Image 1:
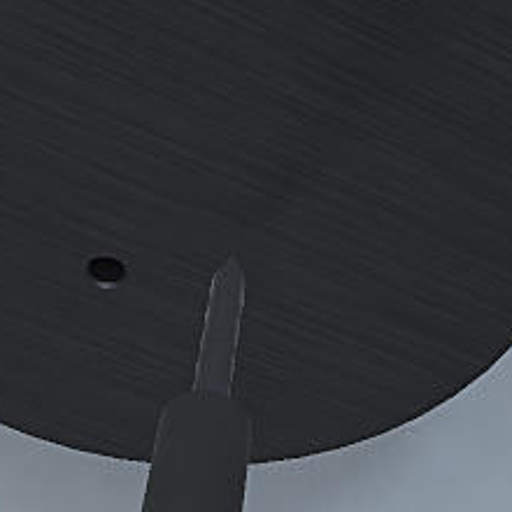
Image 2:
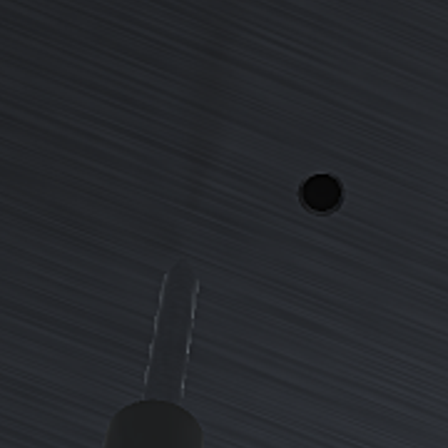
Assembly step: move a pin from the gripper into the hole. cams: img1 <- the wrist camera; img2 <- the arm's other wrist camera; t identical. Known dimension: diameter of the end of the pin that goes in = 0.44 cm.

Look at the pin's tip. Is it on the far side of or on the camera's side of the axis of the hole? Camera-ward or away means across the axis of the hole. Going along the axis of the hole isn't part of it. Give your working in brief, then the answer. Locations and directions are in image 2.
Image 2: tip at [184, 258], hole at [321, 193]
Image 1: tip at [232, 257], hole at [106, 272]
Let g be the gap along the axis, d the offset away from image 2's camera, and s the offset to the right in image 2
s ≈ -14.1 mm
In image 2 it looks 11.2 mm out along the axis: 0.24 g + 0.96 d + 0.13 s = 11.2
In image 1 it looks -5.0 mm out along the axis: 0.68 g - 0.72 d - 0.14 s = -5.0
Solving: g = 3.3 mm, d = 12.8 mm
Answer: far side
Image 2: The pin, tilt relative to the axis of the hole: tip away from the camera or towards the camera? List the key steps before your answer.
If it were straight, the pin would be seen about 17° from end-on
It's seen about 29° from end-on
Its back end leans 29 - 17 = 12° away from the camera, so its tip points towards the camera
Answer: towards
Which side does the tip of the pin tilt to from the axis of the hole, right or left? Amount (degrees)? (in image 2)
6 degrees left
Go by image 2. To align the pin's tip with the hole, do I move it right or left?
right
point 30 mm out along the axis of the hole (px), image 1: [78, 431]
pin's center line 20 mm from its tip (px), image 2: [171, 339]
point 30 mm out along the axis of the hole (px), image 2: [310, 256]
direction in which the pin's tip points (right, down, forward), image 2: [0.00, -0.52, 0.85]
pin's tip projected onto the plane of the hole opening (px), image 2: [187, 252]
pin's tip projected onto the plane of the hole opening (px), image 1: [234, 242]
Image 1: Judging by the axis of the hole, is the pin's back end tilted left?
yes
